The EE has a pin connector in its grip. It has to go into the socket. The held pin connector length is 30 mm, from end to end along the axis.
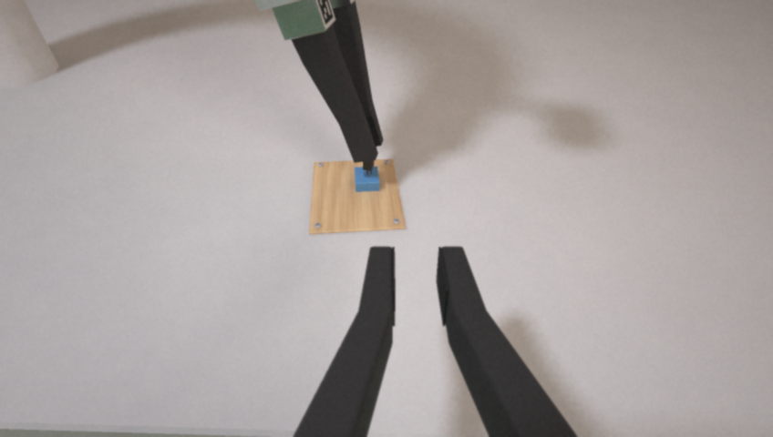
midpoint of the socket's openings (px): [366, 174]
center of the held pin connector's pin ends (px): [368, 174]
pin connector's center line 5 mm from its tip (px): [368, 168]
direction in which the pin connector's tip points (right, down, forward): [-0.02, 0.76, 0.65]
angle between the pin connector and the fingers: 15 degrees
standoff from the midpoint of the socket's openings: 0.3 mm
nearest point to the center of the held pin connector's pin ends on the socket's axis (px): [366, 173]
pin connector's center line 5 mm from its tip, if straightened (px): [368, 168]
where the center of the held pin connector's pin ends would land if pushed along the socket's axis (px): [368, 174]

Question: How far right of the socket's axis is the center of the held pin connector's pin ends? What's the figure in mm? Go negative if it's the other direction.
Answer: +1.5

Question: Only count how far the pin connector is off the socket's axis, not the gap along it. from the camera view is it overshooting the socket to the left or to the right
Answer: to the right

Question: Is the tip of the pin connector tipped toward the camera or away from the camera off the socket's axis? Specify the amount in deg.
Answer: Can't tell exactly from this view: probably between 9 degrees toward and 20 degrees away. I'd look again from closer, or from another side.

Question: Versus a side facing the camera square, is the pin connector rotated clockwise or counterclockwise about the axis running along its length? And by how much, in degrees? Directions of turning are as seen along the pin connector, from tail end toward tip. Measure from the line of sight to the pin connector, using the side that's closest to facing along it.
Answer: Hard to tell from this view: probably between 33 degrees clockwise and 15 degrees counterclockwise. A closer look or another angle would help.

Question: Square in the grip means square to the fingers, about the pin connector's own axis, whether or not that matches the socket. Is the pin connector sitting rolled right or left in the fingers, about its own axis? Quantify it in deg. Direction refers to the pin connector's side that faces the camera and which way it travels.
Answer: Can't tell exactly from this view: probably between 27 degrees left and 20 degrees right. A closer look or another angle would help.

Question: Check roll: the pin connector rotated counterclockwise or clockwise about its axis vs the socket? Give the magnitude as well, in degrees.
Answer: Hard to tell from this view: somewhere between 29 degrees clockwise and 18 degrees counterclockwise. A closer look or another angle would help.
